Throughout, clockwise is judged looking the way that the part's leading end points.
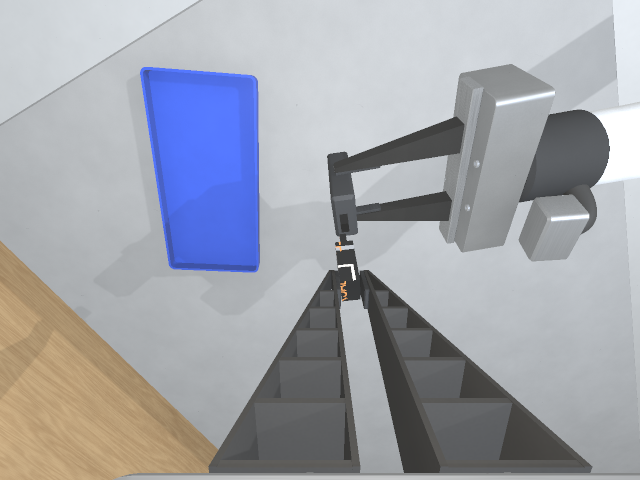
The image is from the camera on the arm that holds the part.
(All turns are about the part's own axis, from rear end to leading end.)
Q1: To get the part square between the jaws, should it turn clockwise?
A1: yes
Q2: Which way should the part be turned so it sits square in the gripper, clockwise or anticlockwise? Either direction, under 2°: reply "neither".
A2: clockwise
